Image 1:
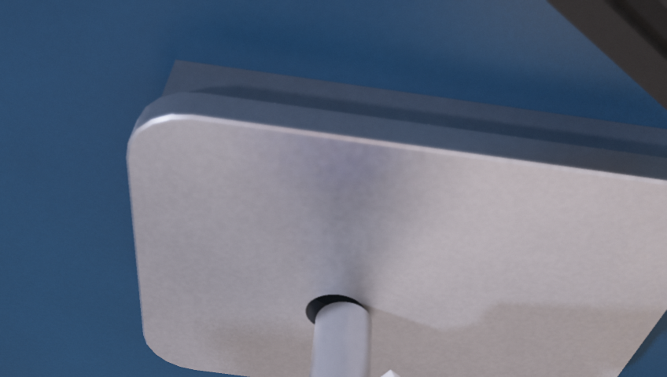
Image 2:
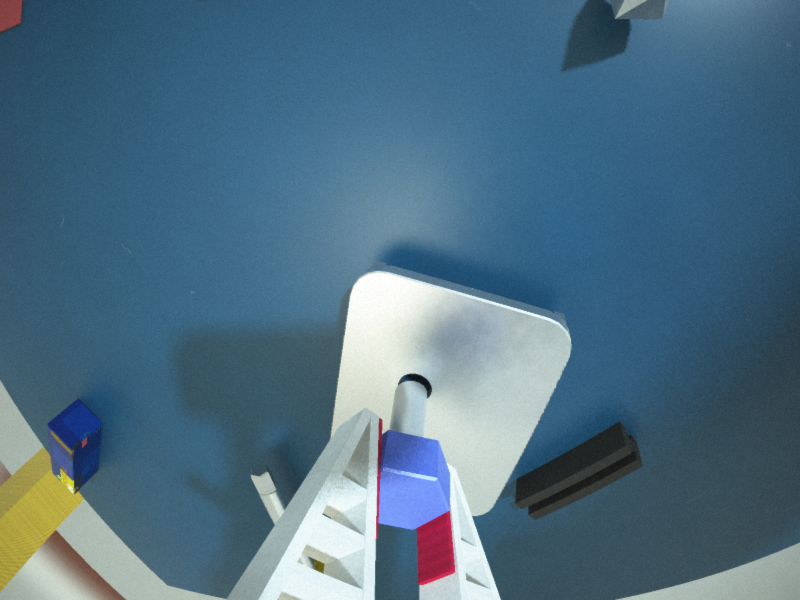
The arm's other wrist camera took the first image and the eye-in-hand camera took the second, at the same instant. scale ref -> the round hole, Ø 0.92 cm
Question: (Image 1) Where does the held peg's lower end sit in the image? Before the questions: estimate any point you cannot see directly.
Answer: (343,320)

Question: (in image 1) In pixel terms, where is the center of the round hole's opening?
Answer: (335,313)

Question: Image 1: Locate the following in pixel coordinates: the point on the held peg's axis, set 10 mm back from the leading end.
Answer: (340,371)

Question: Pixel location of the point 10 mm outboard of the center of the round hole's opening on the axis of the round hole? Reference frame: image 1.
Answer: (331,370)

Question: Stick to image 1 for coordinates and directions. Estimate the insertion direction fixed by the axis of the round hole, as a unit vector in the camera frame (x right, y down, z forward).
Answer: [0.07, -0.69, 0.72]

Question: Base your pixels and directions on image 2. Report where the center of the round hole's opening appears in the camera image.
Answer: (414,387)

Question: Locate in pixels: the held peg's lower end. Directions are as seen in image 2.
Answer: (411,392)

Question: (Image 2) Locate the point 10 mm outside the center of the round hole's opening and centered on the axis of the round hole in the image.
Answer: (406,411)

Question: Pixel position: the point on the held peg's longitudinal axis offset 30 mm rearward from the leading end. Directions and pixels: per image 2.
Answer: (402,477)

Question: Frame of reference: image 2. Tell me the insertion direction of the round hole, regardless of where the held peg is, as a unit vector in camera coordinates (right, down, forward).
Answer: [0.24, -0.41, 0.88]

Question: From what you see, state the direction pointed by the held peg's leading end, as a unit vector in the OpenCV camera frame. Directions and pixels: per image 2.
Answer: [0.08, -0.43, 0.90]

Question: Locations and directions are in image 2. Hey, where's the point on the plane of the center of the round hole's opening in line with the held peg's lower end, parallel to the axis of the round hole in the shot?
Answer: (411,391)

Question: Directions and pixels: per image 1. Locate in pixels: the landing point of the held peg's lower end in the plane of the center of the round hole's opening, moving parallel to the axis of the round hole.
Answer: (344,316)

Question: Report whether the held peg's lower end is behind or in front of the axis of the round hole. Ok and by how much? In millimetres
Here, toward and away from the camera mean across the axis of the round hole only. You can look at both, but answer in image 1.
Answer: behind, 0.7 mm

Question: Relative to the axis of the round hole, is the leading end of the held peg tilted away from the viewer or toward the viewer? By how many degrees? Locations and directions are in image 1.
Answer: away, 9 degrees

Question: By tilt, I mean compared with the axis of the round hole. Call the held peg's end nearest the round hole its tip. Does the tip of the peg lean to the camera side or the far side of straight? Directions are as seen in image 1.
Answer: It leans to the far side, by 9°.
